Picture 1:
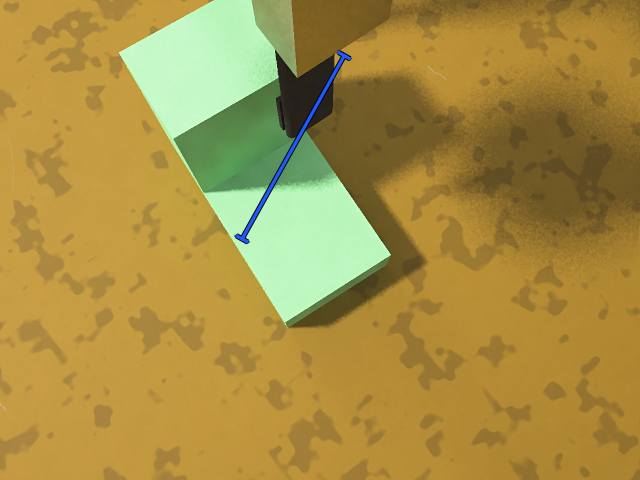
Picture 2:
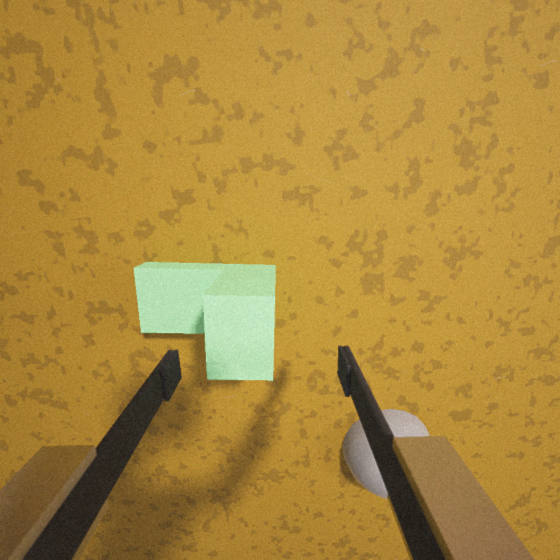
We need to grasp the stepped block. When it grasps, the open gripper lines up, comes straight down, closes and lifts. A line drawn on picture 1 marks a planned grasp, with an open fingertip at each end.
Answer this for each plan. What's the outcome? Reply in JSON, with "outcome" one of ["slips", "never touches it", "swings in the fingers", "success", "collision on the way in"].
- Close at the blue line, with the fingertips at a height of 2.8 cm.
{"outcome": "slips"}
